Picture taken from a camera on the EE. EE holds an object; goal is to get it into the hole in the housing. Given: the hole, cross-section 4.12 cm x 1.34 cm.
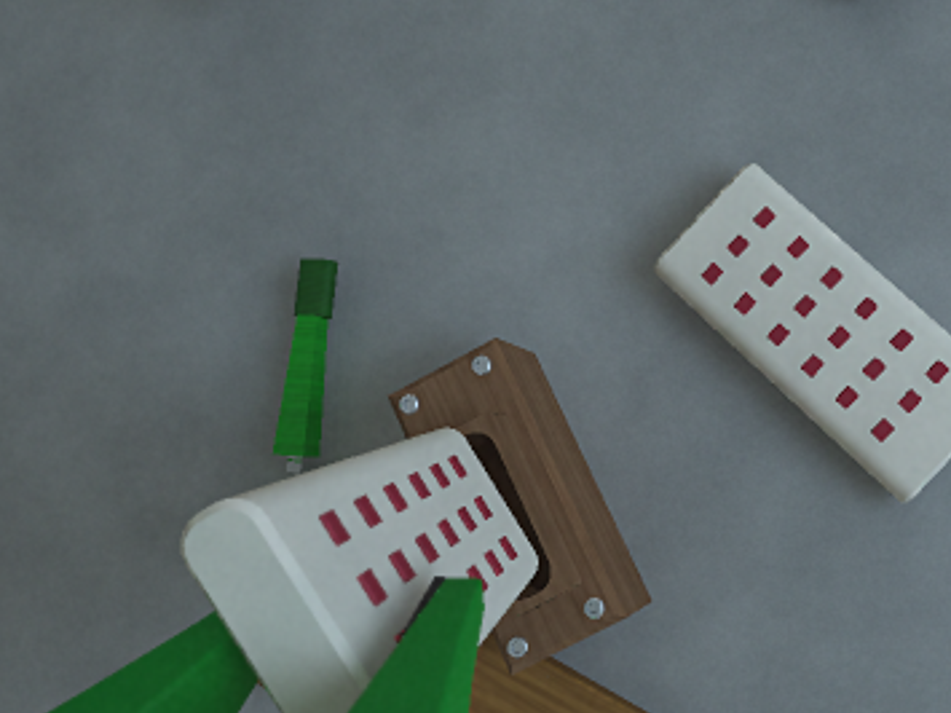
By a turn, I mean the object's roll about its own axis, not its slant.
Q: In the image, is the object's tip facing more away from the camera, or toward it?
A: Away

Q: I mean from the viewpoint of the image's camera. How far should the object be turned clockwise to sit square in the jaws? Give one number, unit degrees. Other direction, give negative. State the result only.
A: 30.9
